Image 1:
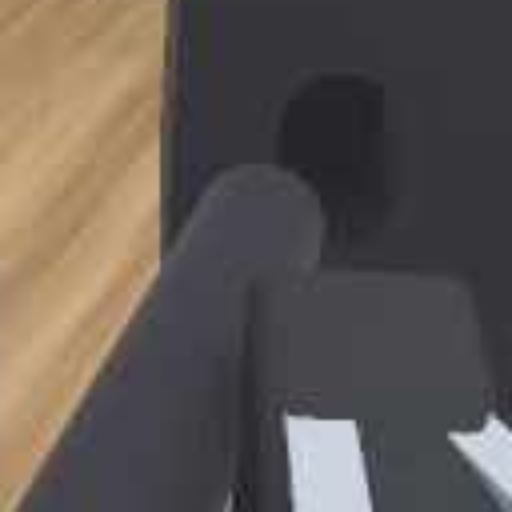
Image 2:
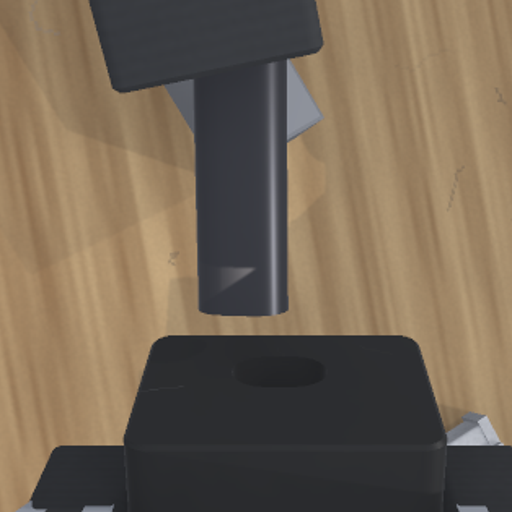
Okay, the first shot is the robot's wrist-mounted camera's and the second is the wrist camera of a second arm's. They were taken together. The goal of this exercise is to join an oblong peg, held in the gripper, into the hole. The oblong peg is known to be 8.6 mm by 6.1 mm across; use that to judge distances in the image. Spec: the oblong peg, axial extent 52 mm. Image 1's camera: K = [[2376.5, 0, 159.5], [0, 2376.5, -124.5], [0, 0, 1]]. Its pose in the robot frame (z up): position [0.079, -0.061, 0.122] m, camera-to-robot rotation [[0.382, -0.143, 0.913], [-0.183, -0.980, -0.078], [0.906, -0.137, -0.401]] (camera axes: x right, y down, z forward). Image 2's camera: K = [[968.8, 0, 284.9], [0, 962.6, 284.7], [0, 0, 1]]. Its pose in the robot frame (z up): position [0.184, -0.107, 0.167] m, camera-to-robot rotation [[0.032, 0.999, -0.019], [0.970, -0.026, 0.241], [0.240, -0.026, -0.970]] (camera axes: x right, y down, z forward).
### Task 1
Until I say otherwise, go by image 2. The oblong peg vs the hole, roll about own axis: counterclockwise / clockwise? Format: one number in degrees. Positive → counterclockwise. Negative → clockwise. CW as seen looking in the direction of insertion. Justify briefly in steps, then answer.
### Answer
Across its tip, its midline runs from [200, 307] to [287, 310]
Matched to the hole, that would run from [199, 309] to [288, 308]
So it's rolled about 9° clockwise
So: -9
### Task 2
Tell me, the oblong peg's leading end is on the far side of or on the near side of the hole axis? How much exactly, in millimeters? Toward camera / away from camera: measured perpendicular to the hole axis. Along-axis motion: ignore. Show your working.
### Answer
Image 2: tip at [243, 309], hole at [279, 371]
Image 1: tip at [255, 247], hole at [340, 159]
Let g be the gap along the axis, d the offset away from image 2's camera, and s the offset to the right in image 2
s ≈ -3.3 mm
In image 2 it looks 5.9 mm out along the axis: 0.9 g + 0.45 d + 0.01 s = 5.9
In image 1 it looks -5.1 mm across the axis (right is positive): -0.95 d + 0.31 s = -5.1
Solving: g = 4.4 mm, d = 4.3 mm
So: 4.3 mm to the far side
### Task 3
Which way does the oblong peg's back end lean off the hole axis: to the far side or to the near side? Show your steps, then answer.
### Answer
If it were straight, the oblong peg would be seen about 67° from end-on
It's seen about 78° from end-on
Its back end leans 78 - 67 = 11° to the far side, so its tip points to the near side
So: far side
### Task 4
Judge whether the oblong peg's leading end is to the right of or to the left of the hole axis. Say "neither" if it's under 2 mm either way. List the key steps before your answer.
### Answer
Tip at [243, 309], hole at [279, 371]
Gap along the axis ≈ 4.5 mm
Pushed straight in, it lands at [244, 351]
Its miss has a component of 35.0 px left
Scale that way ≈ 10.58 px/mm
Offset = 35.0 / 10.58 = 3.3 mm
So: left
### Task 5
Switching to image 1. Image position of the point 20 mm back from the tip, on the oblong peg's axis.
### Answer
[186, 389]
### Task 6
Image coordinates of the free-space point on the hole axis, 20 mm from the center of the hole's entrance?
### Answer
[375, 283]
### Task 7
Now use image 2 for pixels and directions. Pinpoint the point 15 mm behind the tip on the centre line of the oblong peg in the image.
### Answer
[241, 150]
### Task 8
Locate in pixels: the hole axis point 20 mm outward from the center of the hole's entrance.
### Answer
[278, 161]
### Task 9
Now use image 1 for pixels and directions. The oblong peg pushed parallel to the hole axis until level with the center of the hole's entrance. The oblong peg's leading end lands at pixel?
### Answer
[252, 221]
